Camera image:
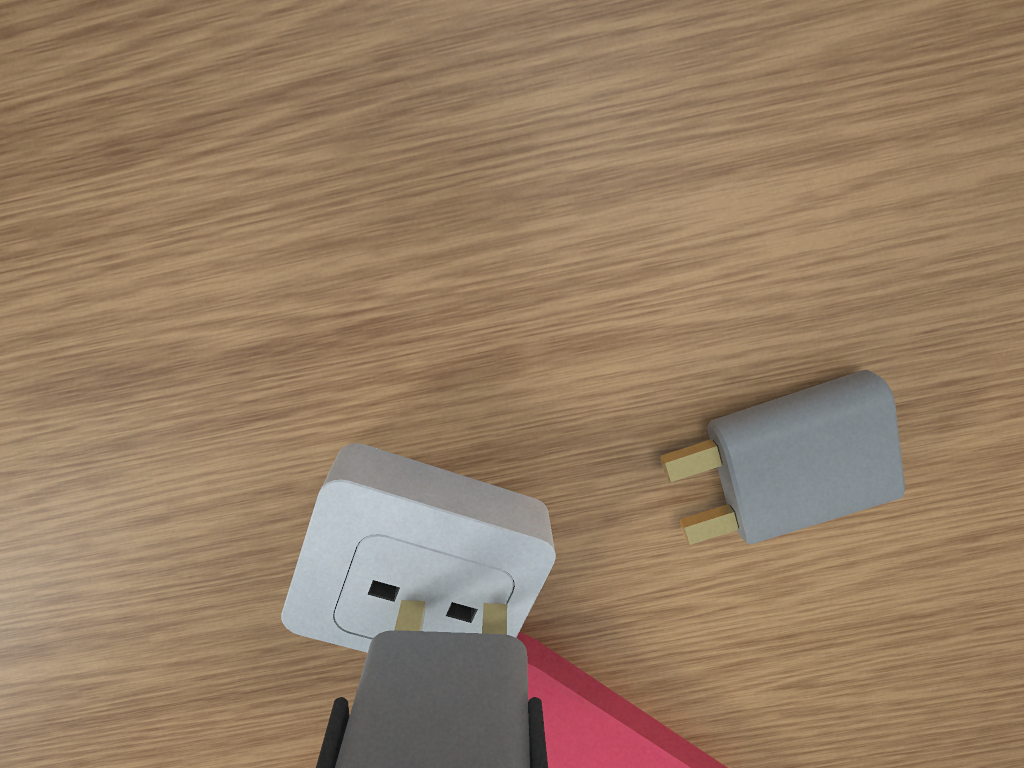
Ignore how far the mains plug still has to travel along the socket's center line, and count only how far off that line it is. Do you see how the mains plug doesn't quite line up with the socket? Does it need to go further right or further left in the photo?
It needs to go further left.
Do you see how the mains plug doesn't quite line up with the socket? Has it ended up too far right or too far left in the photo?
It's ended up too far right.
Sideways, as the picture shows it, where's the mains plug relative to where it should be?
Too far right
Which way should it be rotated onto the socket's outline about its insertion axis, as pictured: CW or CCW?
CW
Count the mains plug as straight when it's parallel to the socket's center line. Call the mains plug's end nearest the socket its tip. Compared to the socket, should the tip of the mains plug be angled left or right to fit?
Left.
